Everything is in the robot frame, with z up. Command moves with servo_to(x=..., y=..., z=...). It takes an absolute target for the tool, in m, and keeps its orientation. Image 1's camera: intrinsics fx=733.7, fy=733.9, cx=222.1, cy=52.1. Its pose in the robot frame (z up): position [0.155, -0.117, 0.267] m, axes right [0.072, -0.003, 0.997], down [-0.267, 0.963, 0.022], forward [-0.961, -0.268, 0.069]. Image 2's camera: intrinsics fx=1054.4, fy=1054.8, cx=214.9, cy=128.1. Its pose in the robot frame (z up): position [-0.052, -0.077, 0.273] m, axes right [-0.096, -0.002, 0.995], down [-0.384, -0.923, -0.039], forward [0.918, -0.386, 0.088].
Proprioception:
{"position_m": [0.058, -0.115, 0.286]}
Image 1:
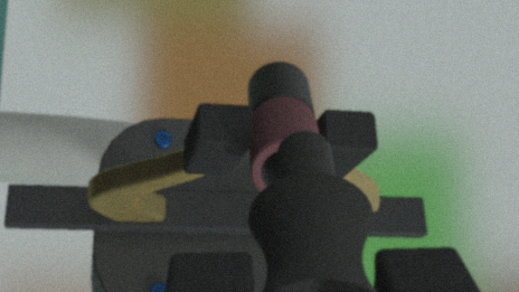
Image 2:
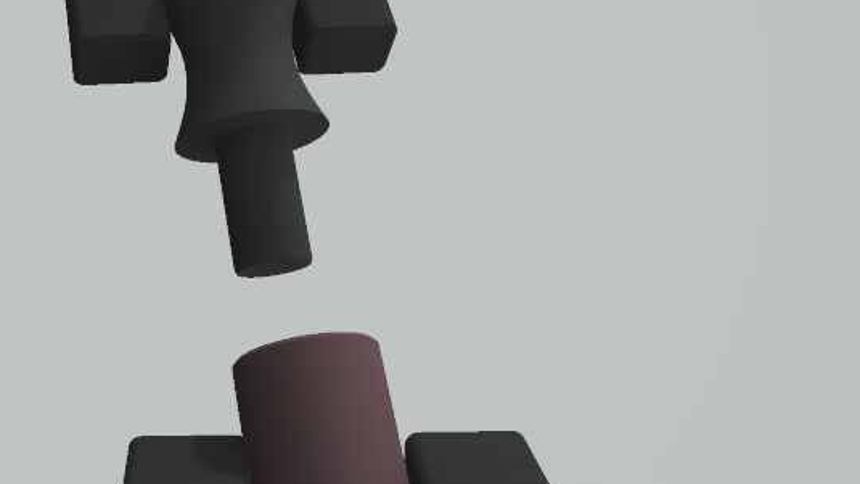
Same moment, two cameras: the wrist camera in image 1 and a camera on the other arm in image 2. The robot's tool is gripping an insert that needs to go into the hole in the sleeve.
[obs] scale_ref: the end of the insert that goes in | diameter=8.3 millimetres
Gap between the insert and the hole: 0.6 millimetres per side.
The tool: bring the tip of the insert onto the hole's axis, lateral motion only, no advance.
servo_to(x=0.050, y=-0.106, z=0.285)
